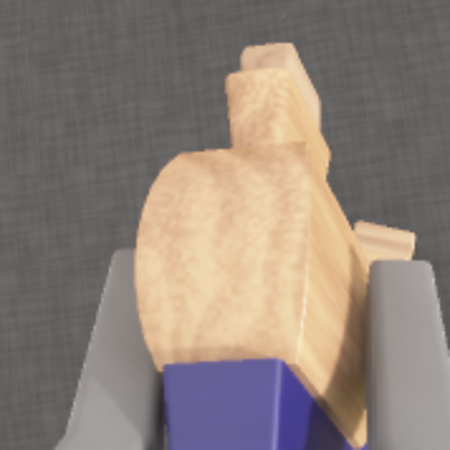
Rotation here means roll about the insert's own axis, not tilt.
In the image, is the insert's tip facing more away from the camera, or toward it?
away

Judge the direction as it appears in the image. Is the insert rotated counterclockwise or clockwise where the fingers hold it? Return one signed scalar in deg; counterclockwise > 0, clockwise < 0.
17

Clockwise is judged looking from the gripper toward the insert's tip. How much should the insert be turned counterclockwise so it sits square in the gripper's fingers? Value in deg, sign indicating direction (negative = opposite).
-17
